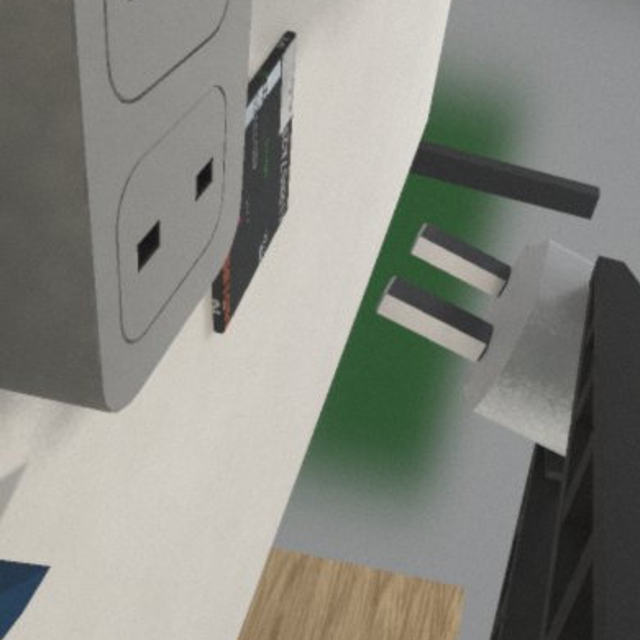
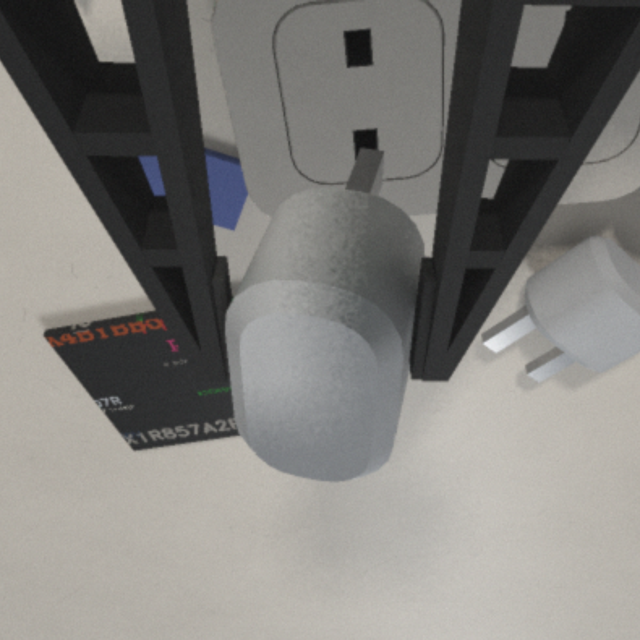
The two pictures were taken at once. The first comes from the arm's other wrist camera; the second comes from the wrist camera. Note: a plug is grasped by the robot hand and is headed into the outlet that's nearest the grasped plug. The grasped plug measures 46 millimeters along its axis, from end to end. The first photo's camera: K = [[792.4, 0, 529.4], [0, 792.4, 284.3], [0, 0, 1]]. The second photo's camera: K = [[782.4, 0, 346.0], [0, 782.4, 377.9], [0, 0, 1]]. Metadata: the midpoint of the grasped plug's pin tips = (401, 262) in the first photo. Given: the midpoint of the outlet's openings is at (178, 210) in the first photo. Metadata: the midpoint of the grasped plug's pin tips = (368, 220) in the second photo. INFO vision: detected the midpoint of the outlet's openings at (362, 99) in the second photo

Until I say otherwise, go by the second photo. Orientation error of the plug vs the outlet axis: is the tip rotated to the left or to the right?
Right
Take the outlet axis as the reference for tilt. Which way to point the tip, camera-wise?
Toward the camera.
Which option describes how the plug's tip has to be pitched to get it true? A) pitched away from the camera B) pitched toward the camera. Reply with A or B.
B
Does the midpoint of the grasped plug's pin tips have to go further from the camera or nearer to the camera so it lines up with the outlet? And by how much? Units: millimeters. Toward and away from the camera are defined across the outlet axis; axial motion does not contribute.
1.0 mm nearer
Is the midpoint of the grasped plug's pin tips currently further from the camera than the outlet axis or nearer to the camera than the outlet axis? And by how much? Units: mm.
1.0 mm further
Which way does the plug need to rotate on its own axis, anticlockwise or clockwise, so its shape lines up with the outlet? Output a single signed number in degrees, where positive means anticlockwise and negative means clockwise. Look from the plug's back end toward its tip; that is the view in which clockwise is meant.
6.2
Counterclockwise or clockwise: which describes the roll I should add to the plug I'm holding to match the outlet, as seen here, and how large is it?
Counterclockwise, 6.2°.
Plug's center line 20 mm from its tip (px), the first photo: (503, 315)
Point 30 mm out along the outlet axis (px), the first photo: (355, 254)
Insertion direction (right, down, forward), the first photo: [-0.96, -0.24, -0.10]
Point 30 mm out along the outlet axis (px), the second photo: (367, 188)
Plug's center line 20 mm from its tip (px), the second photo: (346, 289)
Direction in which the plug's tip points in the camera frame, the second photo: [0.20, -0.69, 0.69]
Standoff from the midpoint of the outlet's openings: 37.8 mm
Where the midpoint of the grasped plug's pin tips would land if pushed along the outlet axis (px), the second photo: (362, 103)
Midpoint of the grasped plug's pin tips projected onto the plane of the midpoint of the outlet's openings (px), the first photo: (181, 207)
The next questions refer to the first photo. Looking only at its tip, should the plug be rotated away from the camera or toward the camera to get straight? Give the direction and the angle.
Away from the camera, 1.7°
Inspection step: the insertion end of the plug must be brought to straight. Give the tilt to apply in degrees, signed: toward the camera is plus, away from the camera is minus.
-1.7°
